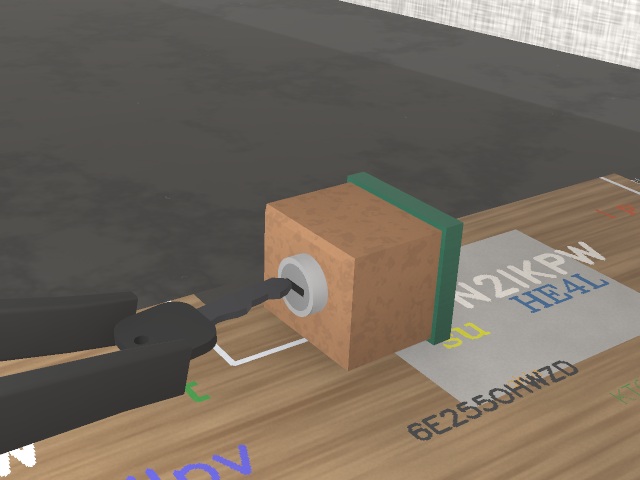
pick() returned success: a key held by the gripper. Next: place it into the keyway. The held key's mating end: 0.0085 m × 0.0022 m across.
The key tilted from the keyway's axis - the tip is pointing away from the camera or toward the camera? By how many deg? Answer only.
toward, 1.2°
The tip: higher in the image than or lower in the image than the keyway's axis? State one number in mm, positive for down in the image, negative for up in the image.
-1.7
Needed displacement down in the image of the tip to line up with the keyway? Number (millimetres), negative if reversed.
1.7
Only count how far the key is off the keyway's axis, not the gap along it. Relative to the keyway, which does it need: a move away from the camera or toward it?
toward
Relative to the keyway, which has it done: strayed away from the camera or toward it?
away
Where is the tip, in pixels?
(288, 283)
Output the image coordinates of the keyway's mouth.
(295, 287)
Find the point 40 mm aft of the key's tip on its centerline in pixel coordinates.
(170, 332)
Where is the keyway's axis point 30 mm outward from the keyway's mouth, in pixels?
(206, 315)
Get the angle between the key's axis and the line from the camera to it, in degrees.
60.8°
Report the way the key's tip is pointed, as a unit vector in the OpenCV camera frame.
[0.79, -0.31, 0.53]
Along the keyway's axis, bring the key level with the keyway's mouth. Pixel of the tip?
(289, 283)
